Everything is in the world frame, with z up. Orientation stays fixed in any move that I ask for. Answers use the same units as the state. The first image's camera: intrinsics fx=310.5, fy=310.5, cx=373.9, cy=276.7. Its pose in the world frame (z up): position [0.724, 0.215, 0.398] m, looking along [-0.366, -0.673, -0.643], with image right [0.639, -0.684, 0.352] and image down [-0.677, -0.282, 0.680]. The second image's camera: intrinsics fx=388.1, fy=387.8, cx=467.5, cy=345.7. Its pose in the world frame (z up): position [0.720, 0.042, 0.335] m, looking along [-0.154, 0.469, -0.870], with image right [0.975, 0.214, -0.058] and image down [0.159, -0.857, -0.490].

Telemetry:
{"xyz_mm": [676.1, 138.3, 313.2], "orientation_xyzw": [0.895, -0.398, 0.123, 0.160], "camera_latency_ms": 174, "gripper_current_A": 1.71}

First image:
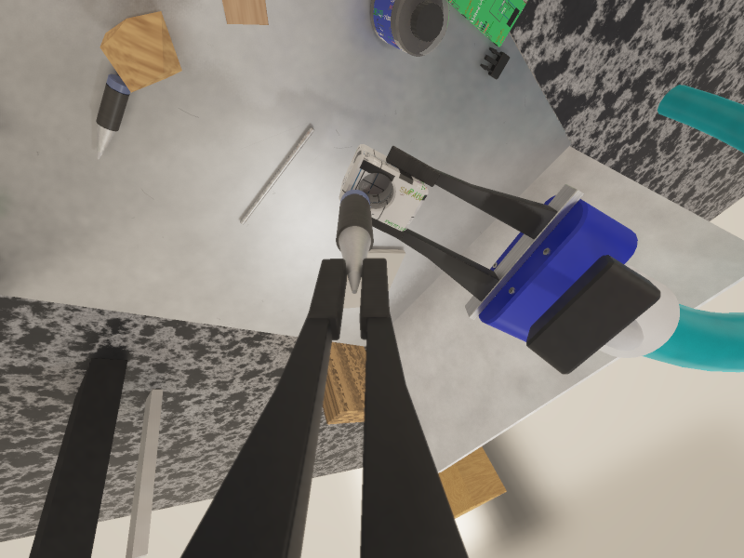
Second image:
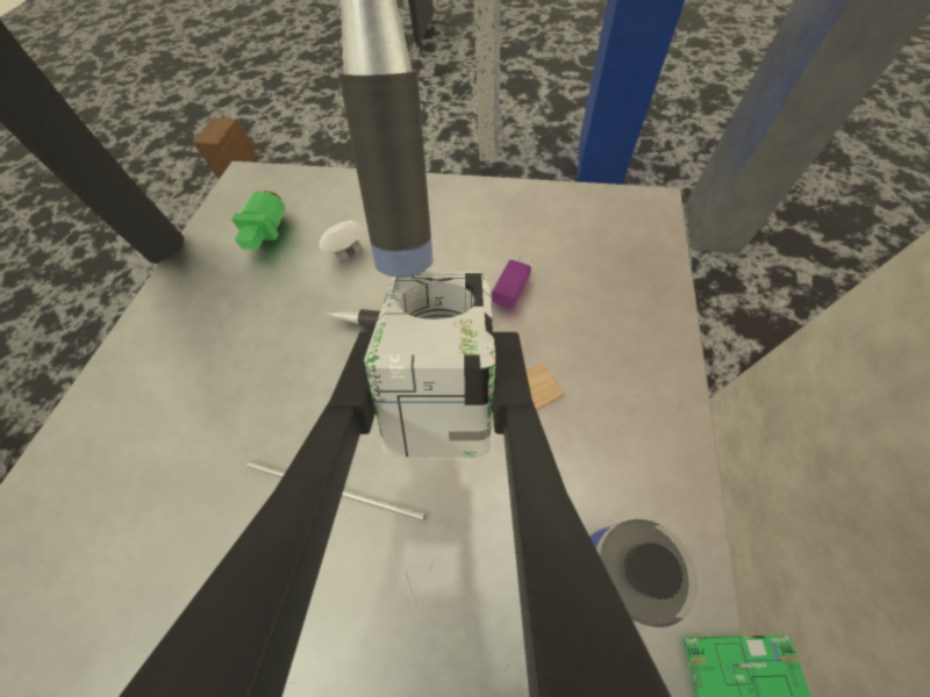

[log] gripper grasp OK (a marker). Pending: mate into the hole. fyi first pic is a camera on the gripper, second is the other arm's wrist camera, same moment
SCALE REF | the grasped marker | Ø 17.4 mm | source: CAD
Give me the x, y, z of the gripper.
[676.1, 138.3, 313.2]
